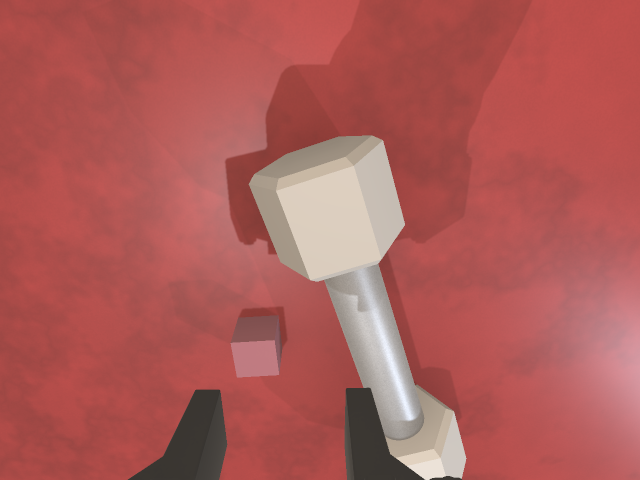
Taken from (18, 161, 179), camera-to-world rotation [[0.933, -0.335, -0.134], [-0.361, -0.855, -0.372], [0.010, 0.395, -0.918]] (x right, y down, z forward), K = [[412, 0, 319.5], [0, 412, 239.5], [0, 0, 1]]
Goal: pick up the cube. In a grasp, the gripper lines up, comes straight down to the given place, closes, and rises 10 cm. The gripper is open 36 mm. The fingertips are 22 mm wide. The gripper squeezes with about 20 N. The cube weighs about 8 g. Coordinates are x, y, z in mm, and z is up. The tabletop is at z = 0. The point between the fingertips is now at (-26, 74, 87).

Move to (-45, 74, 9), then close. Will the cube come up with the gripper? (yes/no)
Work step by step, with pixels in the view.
Open fingertips: (220, 299) and (296, 299)
Their height above the table: 9 mm
Way in: clear.
Between the pads: nothing. They close 4 mm to the side of it.
Answer: no
